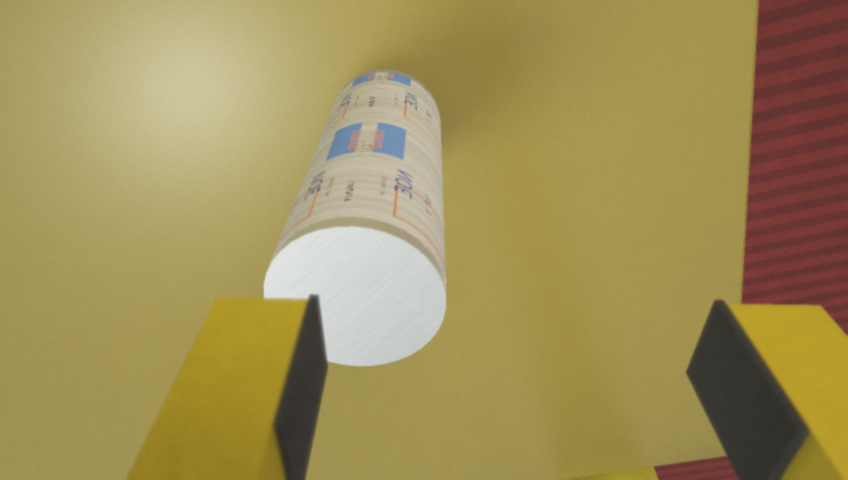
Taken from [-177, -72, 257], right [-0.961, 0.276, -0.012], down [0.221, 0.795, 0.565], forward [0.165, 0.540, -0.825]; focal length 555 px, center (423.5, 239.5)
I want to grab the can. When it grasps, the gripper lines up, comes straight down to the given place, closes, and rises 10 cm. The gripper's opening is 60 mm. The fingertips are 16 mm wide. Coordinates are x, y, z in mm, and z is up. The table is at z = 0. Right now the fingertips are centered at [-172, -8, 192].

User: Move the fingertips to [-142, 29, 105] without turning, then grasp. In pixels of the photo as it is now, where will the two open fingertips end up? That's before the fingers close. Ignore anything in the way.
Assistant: [321, 243] and [500, 245]

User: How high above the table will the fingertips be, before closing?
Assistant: 105 mm

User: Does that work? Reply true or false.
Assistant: false
